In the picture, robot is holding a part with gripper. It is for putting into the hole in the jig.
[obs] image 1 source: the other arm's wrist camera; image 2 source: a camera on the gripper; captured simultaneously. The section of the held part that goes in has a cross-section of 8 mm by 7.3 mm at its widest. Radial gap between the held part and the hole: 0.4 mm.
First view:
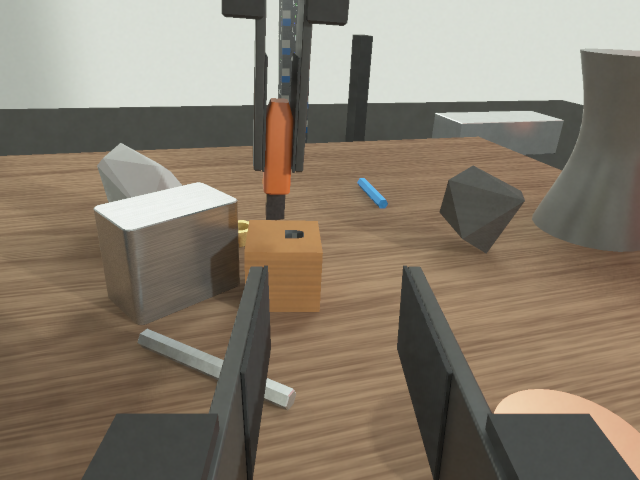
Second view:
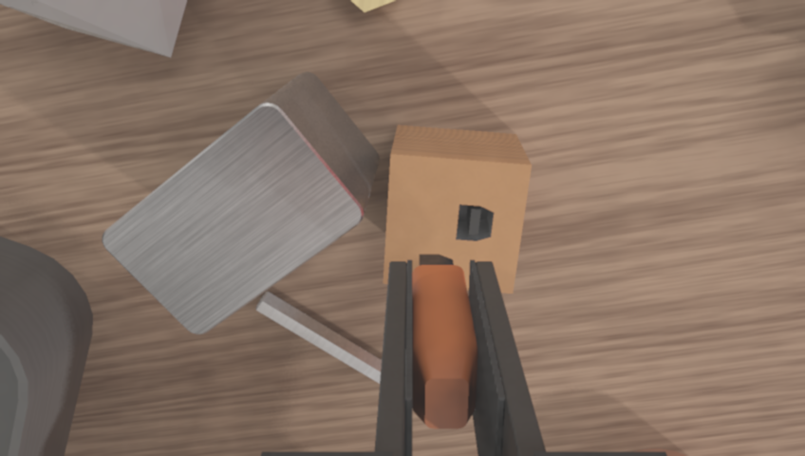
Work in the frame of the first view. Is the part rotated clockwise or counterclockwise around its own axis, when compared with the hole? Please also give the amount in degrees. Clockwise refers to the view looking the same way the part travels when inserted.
Counterclockwise, 4.0°
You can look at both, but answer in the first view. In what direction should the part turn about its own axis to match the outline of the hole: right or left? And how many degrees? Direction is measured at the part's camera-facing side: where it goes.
Left, 4.0°
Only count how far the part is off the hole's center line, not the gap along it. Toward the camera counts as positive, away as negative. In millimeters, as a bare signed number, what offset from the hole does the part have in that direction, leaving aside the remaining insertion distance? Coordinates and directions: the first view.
7.4
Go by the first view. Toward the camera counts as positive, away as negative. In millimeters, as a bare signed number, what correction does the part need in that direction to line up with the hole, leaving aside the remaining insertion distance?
-7.4
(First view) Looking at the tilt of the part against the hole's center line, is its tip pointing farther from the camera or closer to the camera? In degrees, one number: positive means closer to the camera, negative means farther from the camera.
0.7
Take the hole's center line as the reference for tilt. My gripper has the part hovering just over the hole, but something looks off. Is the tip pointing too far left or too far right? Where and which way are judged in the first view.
Too far left.
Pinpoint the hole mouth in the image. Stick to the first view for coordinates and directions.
(294, 234)
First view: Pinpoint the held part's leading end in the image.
(274, 216)
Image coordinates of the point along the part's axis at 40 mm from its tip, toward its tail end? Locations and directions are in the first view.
(278, 117)
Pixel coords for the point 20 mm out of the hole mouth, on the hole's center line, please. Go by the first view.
(295, 190)
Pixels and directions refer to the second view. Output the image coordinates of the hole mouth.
(475, 223)
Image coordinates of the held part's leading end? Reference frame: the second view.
(435, 270)
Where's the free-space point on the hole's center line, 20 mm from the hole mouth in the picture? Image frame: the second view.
(480, 260)
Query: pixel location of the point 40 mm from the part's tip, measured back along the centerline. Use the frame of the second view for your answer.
(444, 379)
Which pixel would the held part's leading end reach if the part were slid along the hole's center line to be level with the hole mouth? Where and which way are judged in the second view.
(435, 249)
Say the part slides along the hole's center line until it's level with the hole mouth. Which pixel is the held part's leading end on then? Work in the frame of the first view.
(274, 241)
